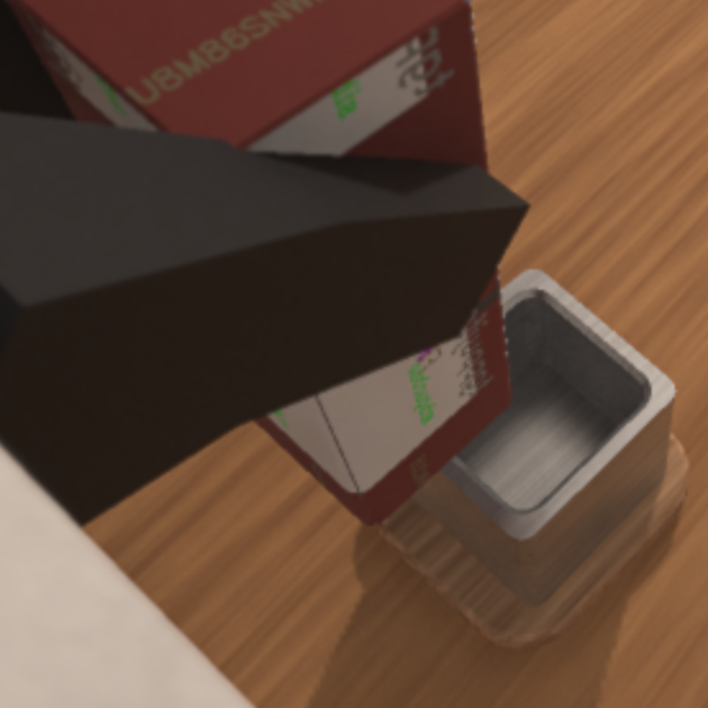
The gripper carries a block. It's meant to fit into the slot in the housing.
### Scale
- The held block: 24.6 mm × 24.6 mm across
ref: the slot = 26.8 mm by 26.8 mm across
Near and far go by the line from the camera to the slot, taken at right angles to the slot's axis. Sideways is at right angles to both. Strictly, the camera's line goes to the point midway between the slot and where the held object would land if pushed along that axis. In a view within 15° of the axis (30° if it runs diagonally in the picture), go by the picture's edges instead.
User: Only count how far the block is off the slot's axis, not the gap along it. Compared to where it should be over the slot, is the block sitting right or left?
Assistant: left

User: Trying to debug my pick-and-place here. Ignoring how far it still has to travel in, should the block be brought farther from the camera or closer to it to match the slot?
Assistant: Farther

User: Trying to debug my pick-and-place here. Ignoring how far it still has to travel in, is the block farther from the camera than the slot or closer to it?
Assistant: Closer

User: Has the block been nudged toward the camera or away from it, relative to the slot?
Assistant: Toward it

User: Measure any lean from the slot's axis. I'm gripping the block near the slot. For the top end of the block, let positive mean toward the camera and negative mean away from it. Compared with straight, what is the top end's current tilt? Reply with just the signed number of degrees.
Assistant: 2
